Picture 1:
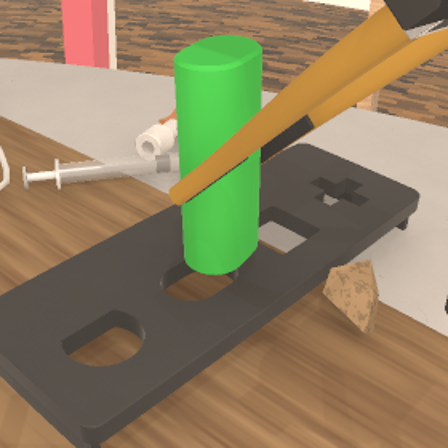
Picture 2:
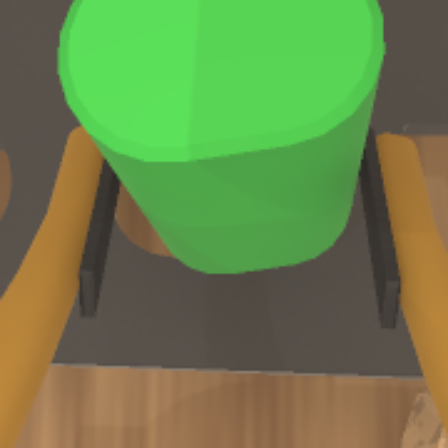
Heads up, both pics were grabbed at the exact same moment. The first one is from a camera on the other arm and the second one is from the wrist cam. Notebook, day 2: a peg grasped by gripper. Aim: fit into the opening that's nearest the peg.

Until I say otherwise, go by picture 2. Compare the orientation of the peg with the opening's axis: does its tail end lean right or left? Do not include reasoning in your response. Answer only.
left
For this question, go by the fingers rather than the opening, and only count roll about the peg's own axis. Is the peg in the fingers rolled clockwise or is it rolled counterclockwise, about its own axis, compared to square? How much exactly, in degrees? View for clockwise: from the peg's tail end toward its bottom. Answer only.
counterclockwise, 10 degrees
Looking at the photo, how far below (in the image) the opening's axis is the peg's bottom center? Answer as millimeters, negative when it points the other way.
3
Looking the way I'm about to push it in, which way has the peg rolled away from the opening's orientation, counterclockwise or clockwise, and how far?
Counterclockwise, 10°.
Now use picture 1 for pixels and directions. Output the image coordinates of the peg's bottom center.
(221, 251)
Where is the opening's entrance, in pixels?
(199, 276)
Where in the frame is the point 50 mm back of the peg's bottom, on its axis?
(219, 110)
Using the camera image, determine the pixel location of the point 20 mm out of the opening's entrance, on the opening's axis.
(200, 224)
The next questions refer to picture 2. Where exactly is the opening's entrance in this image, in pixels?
(203, 192)
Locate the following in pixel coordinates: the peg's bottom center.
(252, 203)
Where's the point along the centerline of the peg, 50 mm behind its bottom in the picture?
(231, 102)
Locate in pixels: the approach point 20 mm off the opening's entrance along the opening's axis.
(200, 162)
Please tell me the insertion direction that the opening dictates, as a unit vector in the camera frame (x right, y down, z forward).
[0.02, 0.22, 0.98]
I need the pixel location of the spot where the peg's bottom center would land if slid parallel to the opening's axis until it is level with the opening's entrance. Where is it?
(251, 213)
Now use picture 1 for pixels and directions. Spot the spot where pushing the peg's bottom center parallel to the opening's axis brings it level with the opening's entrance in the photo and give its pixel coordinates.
(220, 271)
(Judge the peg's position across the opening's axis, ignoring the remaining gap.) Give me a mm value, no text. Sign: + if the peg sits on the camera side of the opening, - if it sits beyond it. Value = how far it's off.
-3
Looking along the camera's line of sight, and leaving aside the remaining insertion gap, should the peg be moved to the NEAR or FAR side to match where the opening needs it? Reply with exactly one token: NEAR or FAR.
NEAR
